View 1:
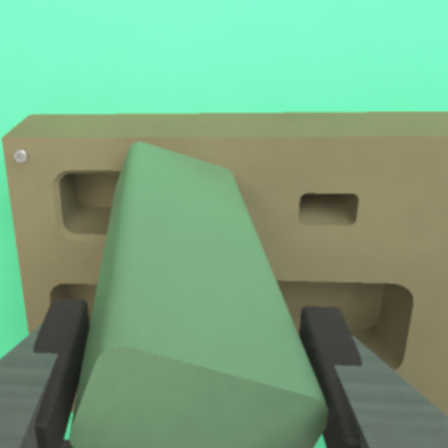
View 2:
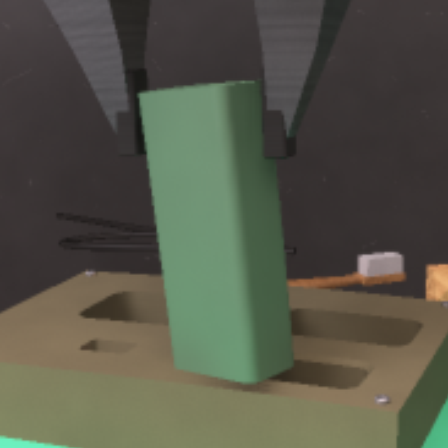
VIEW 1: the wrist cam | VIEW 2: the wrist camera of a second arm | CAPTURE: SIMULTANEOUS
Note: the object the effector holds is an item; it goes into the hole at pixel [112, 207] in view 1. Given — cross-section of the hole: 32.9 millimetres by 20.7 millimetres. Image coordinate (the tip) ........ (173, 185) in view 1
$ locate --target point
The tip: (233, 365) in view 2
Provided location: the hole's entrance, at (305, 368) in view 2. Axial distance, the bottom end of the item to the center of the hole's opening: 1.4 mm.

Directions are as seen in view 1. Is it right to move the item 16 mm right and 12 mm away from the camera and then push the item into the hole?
No. That move goes the wrong way. Swing the item's tail end 4° left, pivoting on its tip. Twist it 20° counterclockwise, as seen from its tail end. Shift the item 16 mm left and 12 mm away from the camera. Then push it straight in.
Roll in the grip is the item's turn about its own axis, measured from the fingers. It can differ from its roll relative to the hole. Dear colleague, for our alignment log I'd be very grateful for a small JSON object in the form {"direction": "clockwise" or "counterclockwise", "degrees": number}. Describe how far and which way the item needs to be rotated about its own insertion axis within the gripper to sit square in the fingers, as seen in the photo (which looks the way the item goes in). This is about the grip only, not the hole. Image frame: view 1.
{"direction": "counterclockwise", "degrees": 20}
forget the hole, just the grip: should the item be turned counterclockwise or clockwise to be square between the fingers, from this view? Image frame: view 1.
counterclockwise
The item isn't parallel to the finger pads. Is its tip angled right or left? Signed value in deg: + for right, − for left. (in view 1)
-4
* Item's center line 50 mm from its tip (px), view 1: (184, 295)
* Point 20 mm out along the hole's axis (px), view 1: (100, 242)
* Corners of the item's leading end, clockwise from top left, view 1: (132, 138), (237, 171), (213, 228), (111, 198)
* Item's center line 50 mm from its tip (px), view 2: (213, 187)
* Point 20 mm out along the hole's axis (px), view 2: (305, 299)
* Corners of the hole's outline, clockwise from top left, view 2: (237, 373), (263, 350), (371, 363), (352, 388)
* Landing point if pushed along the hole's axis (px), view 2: (233, 370)
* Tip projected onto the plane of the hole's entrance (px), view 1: (174, 183)
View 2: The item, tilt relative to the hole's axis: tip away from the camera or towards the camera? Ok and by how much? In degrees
Towards, 1°
